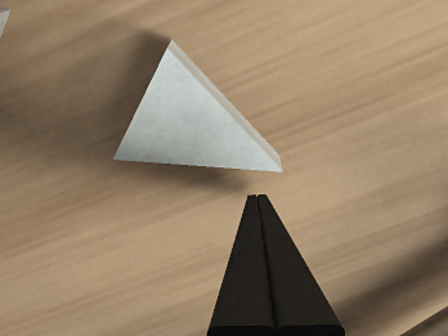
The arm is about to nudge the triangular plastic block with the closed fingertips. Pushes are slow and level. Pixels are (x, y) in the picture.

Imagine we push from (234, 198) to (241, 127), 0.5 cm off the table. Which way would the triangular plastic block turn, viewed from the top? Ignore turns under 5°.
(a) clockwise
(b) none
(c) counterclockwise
c
